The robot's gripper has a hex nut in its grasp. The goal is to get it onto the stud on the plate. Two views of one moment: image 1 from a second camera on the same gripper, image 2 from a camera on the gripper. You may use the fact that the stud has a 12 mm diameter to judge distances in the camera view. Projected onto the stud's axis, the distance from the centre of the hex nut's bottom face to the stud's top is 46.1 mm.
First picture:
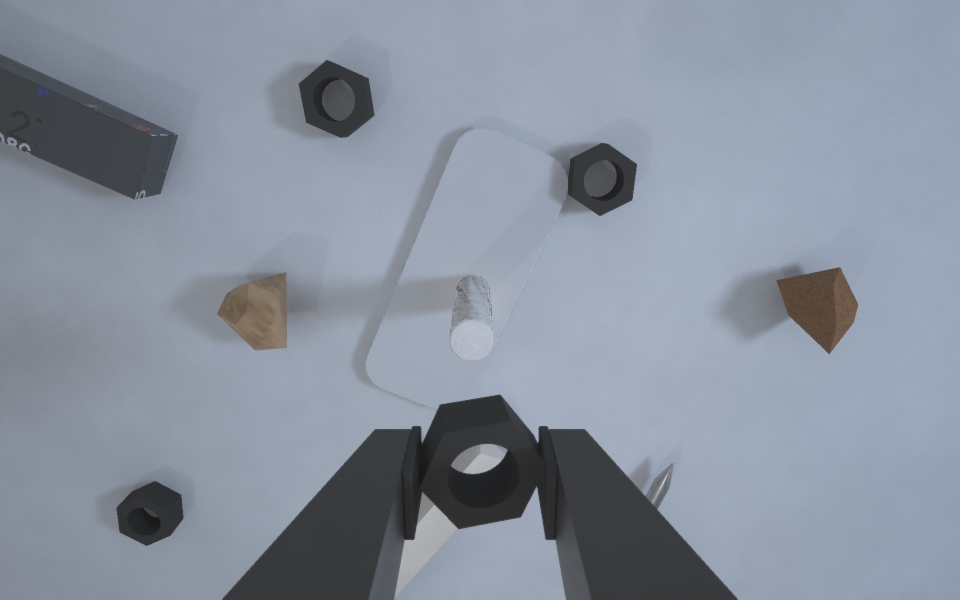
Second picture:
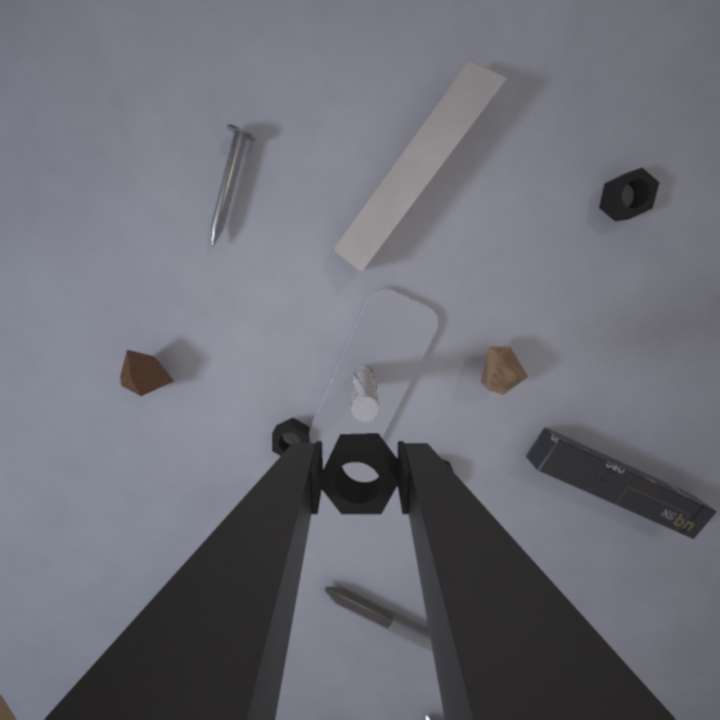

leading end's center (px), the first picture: [475, 444]
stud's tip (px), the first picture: [471, 341]
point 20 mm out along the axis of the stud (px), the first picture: [470, 373]
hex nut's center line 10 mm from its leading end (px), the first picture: [484, 475]
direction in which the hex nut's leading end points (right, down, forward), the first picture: [-0.15, -0.29, 0.94]
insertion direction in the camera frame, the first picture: [0.00, -0.30, 0.95]
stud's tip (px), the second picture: [365, 409]
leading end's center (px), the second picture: [362, 463]
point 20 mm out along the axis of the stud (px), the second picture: [366, 431]
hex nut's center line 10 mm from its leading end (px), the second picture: [357, 482]
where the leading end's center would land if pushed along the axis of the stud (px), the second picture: [361, 403]
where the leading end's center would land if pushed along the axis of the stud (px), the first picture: [477, 350]

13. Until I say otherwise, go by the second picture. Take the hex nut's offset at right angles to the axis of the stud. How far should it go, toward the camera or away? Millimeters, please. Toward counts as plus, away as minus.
-3 mm

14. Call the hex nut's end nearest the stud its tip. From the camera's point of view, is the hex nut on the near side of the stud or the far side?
The near side.

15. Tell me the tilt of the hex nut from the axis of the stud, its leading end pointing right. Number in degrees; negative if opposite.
8

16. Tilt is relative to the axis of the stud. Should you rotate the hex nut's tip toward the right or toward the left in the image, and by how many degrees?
Toward the left, 8°

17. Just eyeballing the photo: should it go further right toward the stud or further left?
It should go further right.

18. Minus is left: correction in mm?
1 mm

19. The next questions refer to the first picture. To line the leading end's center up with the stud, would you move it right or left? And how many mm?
left, 2 mm

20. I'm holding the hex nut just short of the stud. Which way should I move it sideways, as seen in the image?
Left.

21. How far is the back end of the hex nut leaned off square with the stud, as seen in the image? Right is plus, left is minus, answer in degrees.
8°

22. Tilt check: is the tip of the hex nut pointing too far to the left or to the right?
left
